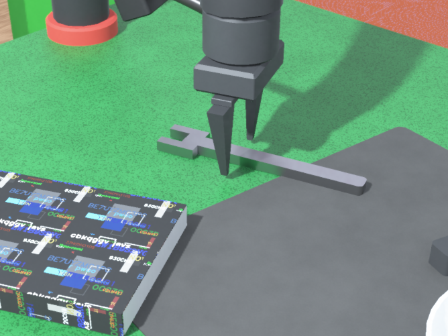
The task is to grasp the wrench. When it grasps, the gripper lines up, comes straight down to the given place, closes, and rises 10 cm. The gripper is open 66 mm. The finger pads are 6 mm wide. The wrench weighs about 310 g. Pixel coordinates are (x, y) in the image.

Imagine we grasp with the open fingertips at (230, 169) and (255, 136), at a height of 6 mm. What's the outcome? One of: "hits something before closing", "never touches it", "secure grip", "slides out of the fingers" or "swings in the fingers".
secure grip
